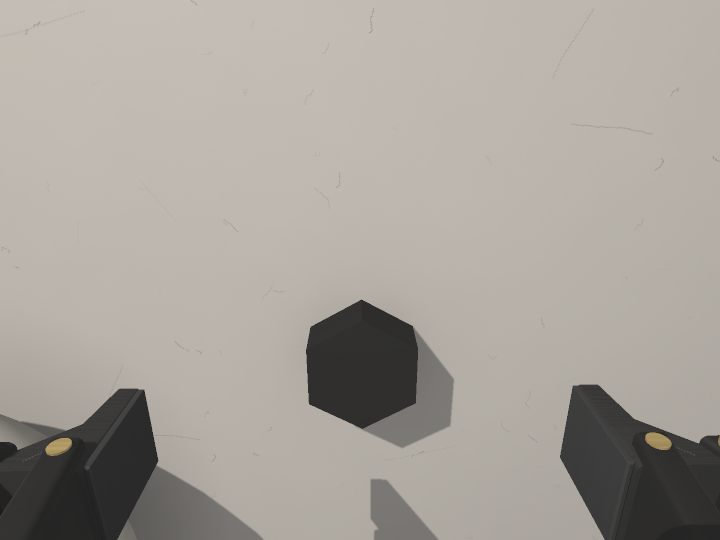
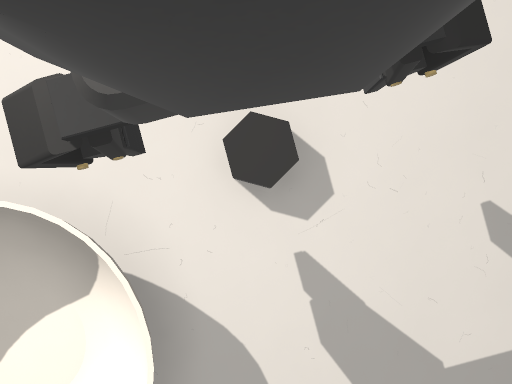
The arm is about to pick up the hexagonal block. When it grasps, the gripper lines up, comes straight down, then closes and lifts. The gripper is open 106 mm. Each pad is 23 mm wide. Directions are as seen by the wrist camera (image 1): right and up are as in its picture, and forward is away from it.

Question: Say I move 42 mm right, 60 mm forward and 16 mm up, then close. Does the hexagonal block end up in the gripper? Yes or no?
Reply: No

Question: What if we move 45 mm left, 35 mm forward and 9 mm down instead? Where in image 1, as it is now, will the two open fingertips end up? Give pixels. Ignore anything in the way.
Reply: (61, 419) and (383, 416)

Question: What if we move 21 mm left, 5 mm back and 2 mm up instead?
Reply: (59, 423) and (490, 419)

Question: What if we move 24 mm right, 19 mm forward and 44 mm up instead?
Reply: (259, 256) and (617, 253)

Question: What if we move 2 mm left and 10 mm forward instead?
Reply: (161, 414) and (544, 411)

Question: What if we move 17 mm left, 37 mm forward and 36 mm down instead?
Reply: (149, 497) and (466, 494)
